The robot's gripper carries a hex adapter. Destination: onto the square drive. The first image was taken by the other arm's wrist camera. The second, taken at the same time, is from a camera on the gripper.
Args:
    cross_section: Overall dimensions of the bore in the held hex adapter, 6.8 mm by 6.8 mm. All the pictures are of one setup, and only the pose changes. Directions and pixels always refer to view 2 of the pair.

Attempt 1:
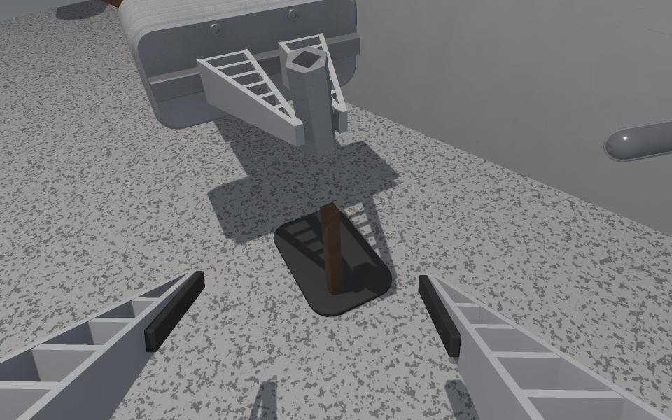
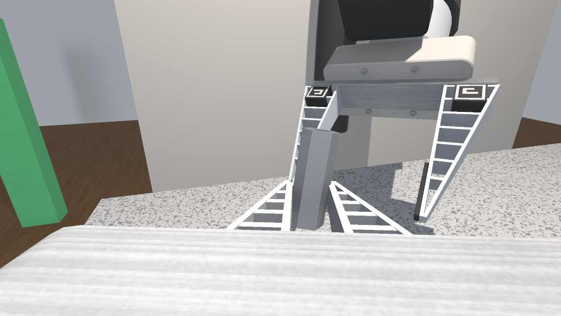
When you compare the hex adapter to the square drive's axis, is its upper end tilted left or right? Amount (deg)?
right, 7 deg
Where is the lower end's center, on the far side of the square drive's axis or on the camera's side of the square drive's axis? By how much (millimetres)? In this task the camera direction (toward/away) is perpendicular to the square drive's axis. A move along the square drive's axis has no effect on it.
camera's side, 5.5 mm
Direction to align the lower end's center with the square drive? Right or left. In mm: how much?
left, 0.2 mm
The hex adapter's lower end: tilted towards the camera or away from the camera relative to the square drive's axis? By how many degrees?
towards, 11 deg
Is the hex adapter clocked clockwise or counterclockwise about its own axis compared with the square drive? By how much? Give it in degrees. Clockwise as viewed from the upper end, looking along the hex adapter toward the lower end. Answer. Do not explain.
counterclockwise, 28 deg
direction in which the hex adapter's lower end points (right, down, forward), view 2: [-0.14, 0.97, 0.20]

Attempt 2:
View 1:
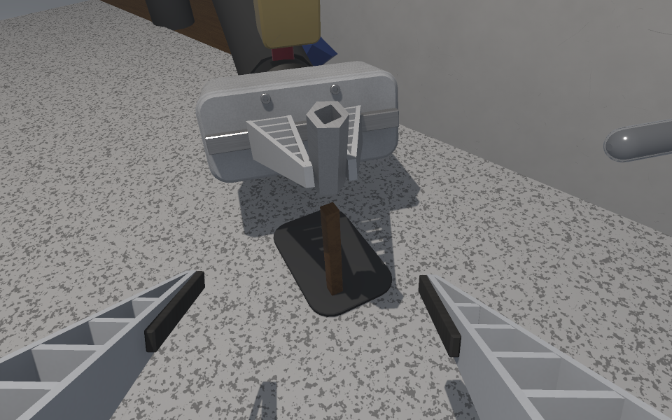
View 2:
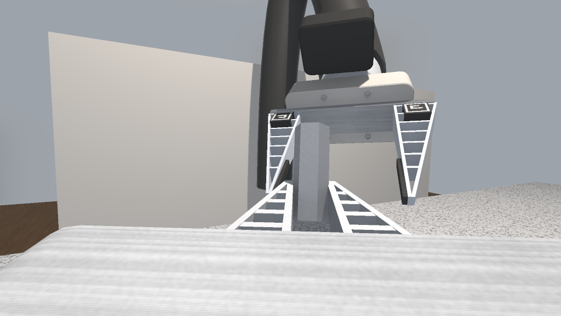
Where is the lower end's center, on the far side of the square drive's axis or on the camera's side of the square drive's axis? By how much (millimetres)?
camera's side, 1.2 mm
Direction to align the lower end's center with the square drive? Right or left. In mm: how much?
right, 0.2 mm
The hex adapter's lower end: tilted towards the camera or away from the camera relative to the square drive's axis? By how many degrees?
towards, 15 deg
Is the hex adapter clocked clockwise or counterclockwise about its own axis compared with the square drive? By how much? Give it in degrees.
counterclockwise, 5 deg
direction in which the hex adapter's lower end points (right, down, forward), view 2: [-0.05, 0.98, -0.17]

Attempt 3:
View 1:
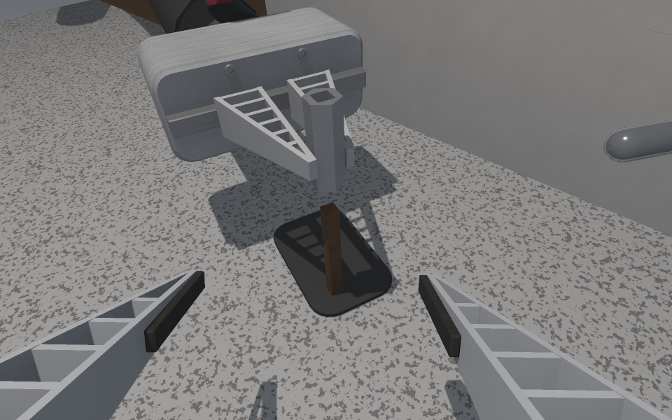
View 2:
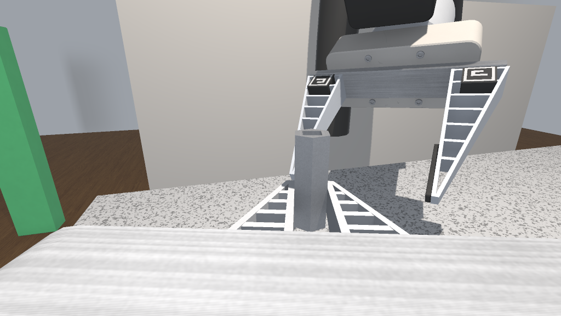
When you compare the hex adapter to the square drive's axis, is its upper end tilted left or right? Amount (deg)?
0 deg
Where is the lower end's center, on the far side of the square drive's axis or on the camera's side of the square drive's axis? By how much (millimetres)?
0.0 mm
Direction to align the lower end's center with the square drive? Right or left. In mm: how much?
0.0 mm
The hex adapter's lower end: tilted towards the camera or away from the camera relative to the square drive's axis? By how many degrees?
0 deg
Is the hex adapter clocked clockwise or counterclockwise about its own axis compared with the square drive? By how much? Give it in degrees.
0 deg
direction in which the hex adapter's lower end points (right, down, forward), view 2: [0.01, 0.94, 0.33]

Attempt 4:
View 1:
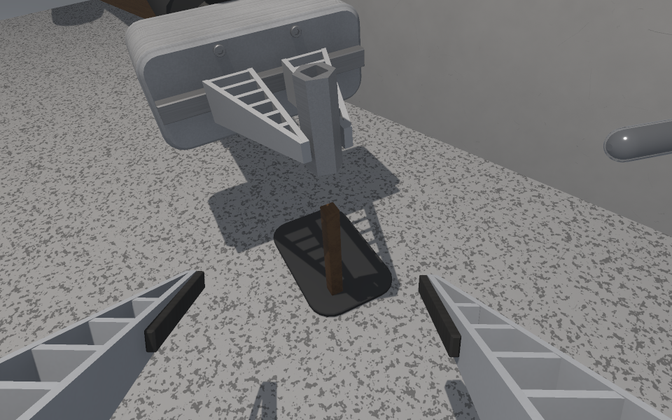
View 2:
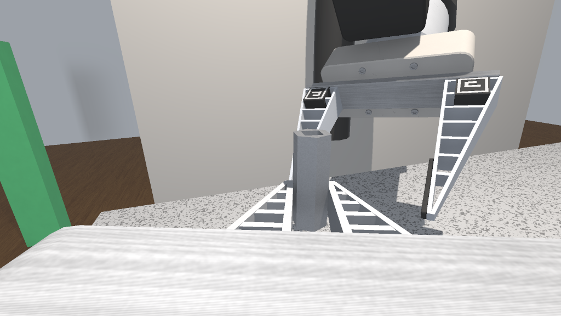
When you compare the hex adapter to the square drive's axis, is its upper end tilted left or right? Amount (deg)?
right, 2 deg
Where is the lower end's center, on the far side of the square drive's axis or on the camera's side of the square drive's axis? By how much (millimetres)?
far side, 1.8 mm
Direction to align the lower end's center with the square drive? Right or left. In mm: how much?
left, 1.6 mm
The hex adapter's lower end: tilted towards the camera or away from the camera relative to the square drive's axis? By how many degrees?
0 deg
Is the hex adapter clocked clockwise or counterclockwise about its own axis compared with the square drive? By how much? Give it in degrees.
counterclockwise, 13 deg
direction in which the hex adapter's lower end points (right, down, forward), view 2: [0.01, 0.94, 0.33]

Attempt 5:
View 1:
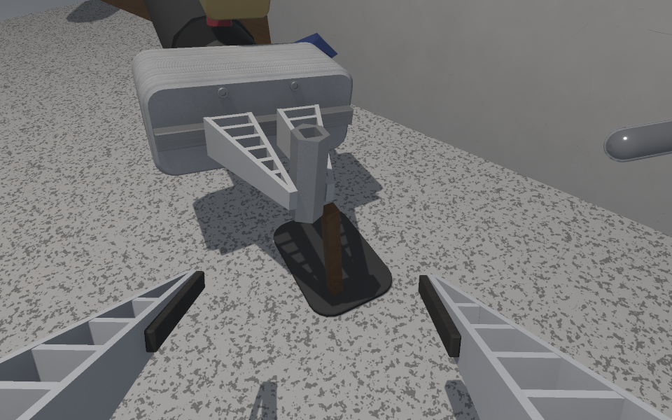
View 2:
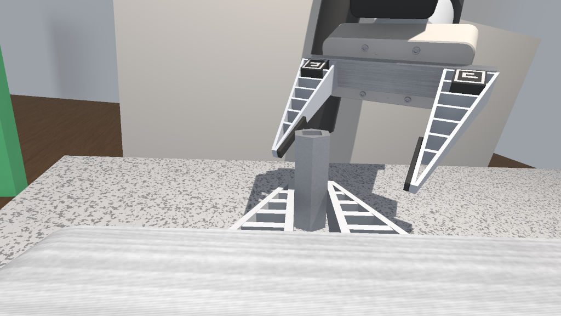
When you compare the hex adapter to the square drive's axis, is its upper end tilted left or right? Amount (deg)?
left, 8 deg
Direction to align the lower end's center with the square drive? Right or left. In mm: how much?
left, 10.7 mm
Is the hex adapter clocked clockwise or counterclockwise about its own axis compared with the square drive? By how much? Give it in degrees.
clockwise, 1 deg
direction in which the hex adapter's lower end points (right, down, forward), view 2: [0.01, 0.94, 0.33]
